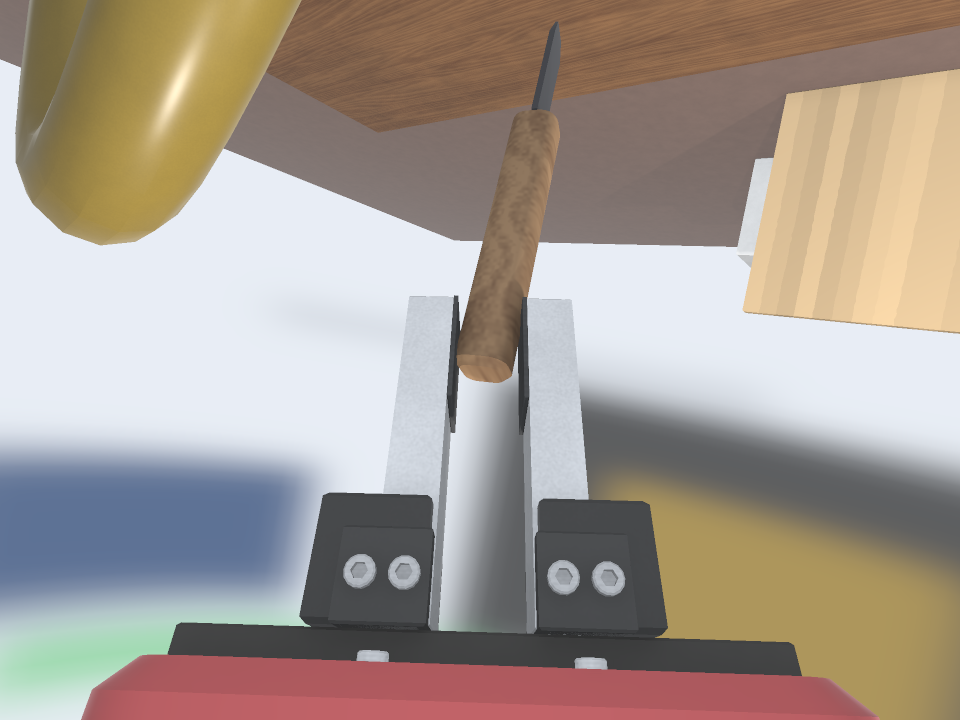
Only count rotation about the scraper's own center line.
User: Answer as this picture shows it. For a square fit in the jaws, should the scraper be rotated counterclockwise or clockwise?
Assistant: Clockwise
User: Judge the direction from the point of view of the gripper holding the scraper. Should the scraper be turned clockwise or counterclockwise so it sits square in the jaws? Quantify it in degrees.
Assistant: Clockwise, 15°
